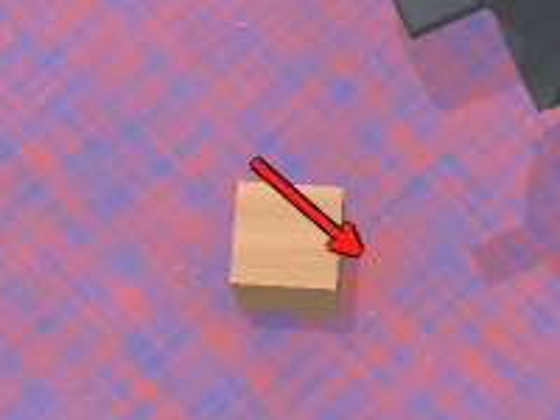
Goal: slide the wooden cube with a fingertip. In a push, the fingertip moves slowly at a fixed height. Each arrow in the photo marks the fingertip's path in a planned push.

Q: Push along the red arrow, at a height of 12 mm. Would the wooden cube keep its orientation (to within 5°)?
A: No
